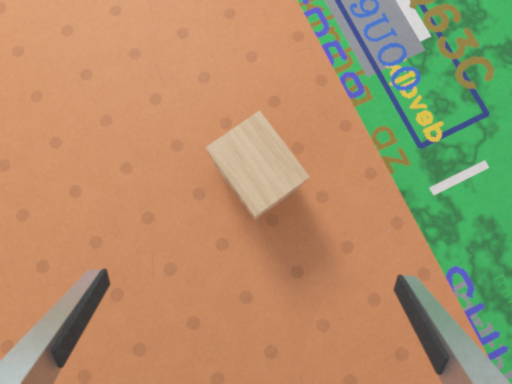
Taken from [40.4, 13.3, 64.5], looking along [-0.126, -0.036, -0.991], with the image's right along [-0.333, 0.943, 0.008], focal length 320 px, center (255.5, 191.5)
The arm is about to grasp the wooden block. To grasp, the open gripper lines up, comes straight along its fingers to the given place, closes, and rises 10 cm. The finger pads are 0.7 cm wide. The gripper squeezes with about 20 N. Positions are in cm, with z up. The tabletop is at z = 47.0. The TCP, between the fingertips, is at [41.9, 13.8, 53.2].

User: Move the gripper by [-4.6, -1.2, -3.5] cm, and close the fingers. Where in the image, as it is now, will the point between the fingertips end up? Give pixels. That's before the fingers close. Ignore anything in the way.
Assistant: [261, 165]

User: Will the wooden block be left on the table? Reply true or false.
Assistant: false

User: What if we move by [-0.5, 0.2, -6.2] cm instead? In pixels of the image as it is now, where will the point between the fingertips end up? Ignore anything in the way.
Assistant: [260, 254]

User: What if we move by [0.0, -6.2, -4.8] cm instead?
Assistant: [135, 223]
